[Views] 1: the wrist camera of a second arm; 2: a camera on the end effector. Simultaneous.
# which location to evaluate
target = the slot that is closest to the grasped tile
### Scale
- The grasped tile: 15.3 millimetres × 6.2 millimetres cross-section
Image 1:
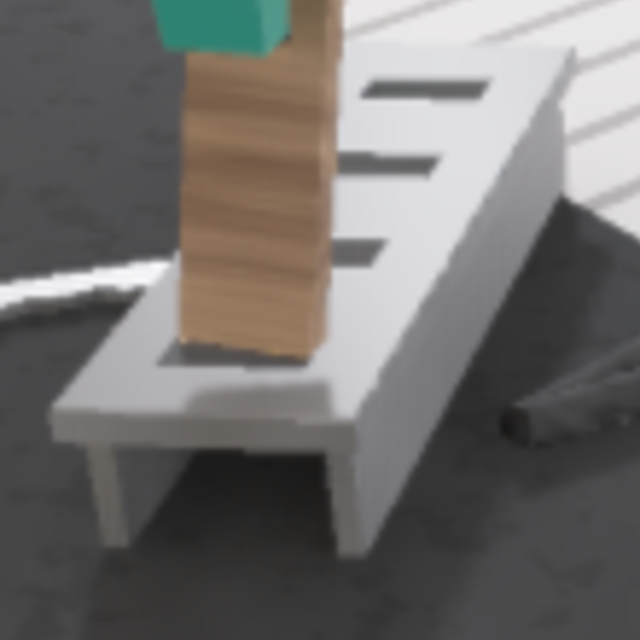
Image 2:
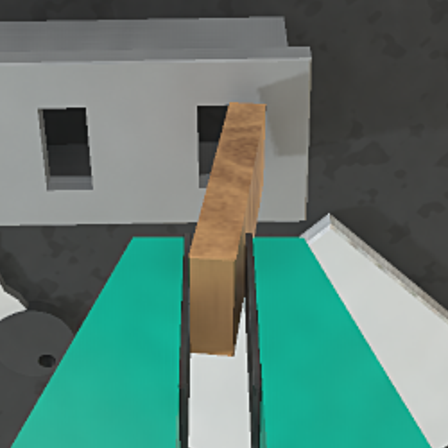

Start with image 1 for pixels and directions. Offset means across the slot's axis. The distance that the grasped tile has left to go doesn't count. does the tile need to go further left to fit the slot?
yes

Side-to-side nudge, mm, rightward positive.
-1.4 mm

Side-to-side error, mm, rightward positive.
1.4 mm

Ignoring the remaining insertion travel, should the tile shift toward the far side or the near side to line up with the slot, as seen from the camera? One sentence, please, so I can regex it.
It should shift toward the far side.

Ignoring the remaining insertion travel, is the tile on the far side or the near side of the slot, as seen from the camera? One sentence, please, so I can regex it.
It is on the near side.

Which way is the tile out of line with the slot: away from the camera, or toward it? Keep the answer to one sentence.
It is out of line toward the camera.

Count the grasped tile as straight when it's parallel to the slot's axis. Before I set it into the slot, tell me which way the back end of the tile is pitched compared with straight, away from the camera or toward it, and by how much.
Away from the camera by 4°

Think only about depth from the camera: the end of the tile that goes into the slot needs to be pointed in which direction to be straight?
Away from the camera

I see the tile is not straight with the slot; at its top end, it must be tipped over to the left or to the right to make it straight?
It must be tipped to the left.
